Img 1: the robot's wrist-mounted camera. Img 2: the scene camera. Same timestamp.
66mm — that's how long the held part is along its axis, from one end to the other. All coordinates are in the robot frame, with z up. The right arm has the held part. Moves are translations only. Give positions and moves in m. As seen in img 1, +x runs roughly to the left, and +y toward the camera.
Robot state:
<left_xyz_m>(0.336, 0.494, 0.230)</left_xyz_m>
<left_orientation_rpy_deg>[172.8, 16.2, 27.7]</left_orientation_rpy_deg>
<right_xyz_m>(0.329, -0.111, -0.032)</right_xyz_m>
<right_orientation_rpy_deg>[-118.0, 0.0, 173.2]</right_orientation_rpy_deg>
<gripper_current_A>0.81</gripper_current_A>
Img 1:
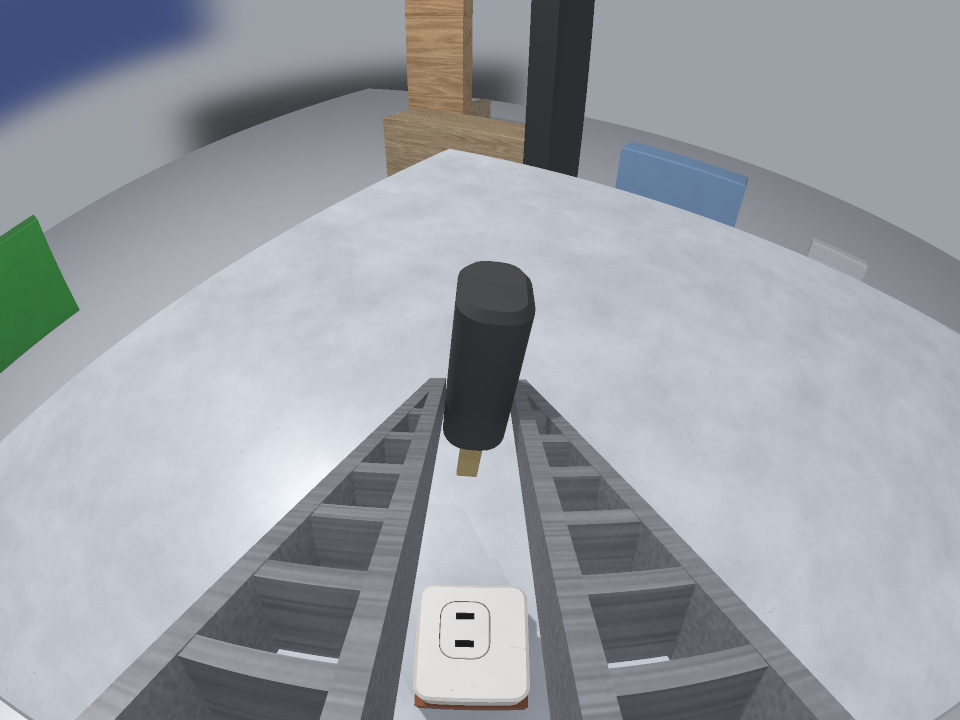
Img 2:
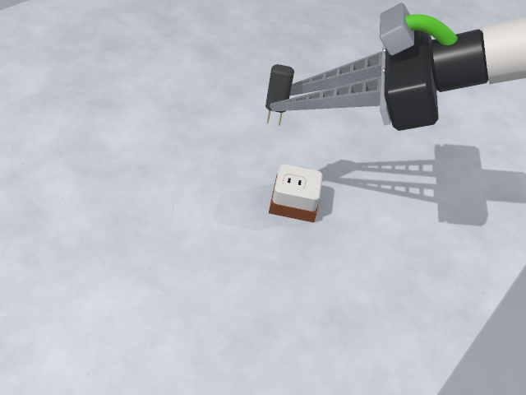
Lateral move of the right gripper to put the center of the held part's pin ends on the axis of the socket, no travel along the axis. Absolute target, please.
(0.334, -0.075, -0.032)

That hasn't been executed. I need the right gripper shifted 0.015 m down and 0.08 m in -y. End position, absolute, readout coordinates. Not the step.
(0.329, -0.191, -0.047)
